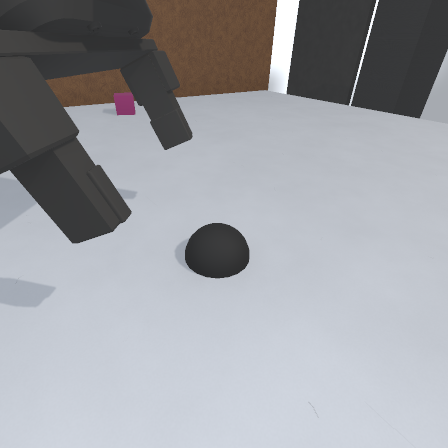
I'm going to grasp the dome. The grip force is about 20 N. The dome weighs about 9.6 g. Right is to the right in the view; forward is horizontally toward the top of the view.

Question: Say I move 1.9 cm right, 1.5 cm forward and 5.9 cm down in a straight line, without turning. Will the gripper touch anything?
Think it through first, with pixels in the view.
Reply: Path of the gripper's tip: (153, 172) to (196, 244)
Height above the table: 5.1 cm to -0.8 cm
After 5.2 cm, a finger hits the table at (149, 297).
Answer: Yes.
